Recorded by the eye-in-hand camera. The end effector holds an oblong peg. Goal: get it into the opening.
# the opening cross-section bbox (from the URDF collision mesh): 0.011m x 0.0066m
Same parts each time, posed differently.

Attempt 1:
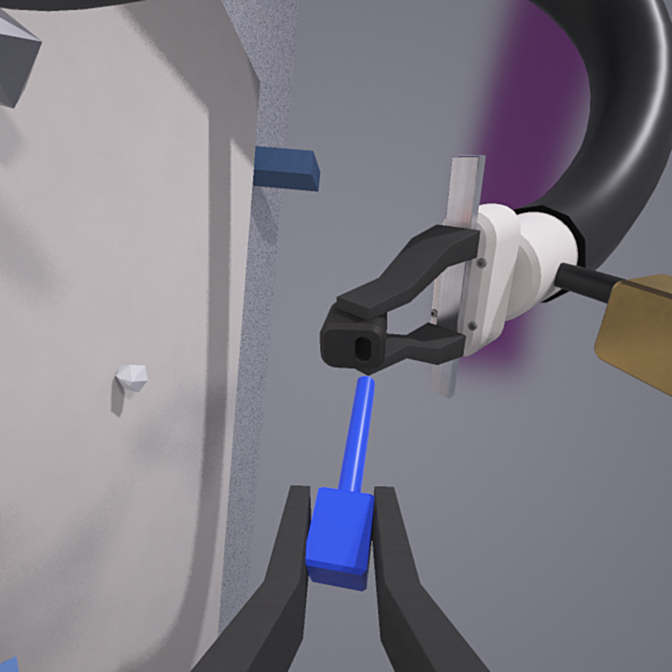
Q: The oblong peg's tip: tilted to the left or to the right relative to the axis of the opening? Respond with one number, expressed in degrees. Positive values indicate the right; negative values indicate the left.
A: 0
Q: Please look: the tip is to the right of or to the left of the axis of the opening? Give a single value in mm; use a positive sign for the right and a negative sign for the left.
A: 3.2
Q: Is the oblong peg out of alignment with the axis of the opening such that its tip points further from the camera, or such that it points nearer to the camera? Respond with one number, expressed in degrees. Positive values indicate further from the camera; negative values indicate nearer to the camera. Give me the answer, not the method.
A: -16
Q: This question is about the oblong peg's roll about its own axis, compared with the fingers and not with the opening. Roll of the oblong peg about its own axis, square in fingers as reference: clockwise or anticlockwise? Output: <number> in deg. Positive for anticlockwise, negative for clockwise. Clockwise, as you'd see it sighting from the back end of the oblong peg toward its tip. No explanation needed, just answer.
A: 3
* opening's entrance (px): (363, 349)
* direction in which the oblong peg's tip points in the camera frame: [0.18, -0.68, 0.71]
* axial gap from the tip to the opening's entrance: 18.9 mm

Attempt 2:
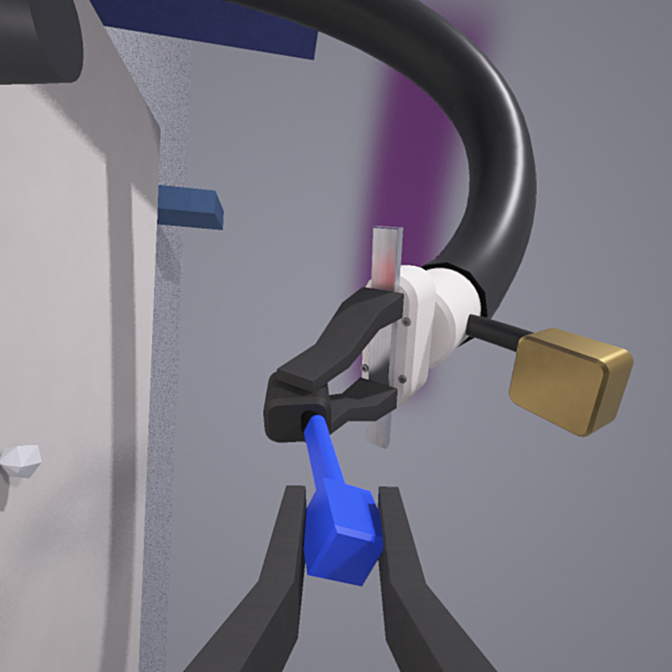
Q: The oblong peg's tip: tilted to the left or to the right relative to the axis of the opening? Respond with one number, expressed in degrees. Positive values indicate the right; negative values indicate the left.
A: -6
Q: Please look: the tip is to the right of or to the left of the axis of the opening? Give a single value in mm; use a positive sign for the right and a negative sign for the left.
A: 1.8
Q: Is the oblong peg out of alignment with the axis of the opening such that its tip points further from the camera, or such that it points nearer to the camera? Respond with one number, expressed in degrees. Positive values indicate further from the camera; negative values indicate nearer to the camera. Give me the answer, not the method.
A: 5
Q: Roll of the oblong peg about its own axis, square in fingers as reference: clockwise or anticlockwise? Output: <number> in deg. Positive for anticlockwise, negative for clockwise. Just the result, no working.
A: -26
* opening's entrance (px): (309, 422)
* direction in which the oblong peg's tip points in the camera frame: [-0.18, -0.30, 0.94]
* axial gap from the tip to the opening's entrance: 2.7 mm

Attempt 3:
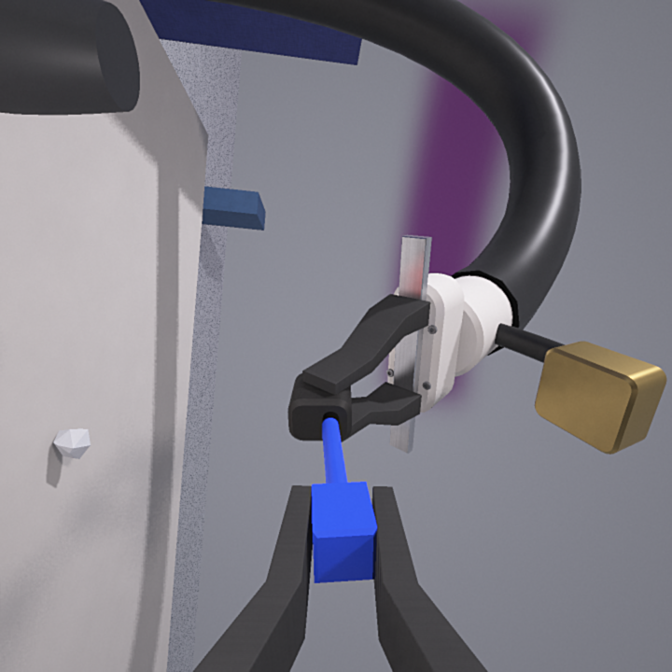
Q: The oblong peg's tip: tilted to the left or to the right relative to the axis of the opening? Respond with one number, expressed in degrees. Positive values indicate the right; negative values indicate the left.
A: -5
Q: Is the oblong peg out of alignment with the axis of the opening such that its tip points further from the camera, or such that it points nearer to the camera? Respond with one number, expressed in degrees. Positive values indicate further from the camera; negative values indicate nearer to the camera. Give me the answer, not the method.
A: 8
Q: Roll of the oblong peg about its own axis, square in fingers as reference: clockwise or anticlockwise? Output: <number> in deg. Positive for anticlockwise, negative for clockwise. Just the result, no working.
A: 0
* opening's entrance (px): (330, 423)
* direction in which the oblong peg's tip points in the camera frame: [-0.07, -0.26, 0.96]
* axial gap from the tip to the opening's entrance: 8.3 mm
